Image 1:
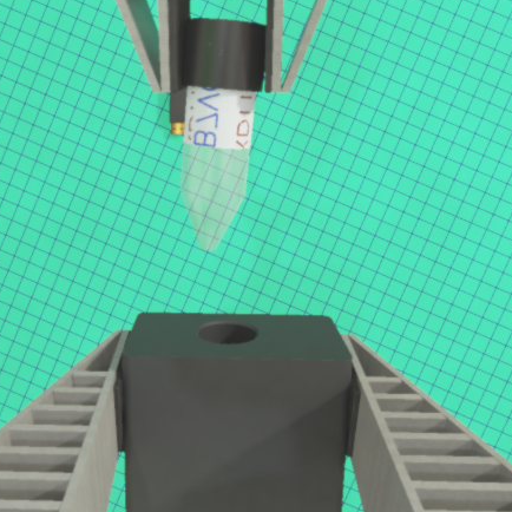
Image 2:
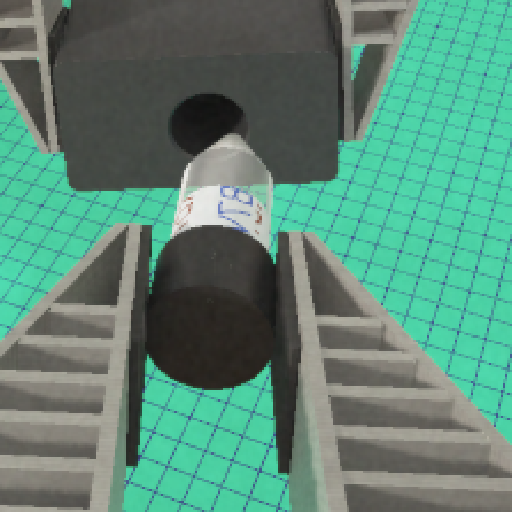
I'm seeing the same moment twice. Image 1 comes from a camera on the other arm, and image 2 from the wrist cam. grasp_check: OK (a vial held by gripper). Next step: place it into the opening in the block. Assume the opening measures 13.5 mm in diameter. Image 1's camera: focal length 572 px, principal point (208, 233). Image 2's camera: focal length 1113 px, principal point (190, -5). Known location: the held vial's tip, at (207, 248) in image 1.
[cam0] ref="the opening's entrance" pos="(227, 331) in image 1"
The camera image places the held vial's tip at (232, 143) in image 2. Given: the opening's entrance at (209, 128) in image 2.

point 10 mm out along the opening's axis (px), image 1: (228, 290)
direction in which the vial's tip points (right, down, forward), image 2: [0.10, -0.41, 0.91]
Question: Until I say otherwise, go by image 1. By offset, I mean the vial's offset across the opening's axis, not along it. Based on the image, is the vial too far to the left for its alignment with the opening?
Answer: Yes
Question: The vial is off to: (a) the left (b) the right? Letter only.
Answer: a
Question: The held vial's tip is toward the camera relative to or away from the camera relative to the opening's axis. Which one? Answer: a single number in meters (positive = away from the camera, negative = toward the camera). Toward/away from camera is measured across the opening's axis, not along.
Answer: -0.0123
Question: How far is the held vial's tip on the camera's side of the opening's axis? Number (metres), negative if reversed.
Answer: 0.0123
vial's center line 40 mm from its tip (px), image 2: (209, 322)
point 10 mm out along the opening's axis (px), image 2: (208, 162)
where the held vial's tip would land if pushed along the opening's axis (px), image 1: (206, 353)
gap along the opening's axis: 0.0226 m
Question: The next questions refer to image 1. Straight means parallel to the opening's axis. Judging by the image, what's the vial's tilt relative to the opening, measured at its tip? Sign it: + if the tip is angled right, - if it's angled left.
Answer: -4°
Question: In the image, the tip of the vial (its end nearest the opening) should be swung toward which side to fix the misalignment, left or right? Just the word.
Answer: right
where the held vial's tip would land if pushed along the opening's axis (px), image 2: (231, 66)
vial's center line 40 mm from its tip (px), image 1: (226, 39)
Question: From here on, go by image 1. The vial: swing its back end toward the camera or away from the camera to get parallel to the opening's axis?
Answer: away
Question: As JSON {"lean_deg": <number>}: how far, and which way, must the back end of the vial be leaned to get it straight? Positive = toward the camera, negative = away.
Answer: {"lean_deg": -3}
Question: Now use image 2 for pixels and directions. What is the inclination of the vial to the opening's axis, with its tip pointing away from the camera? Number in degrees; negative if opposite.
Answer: 3
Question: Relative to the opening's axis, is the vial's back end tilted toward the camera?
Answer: yes
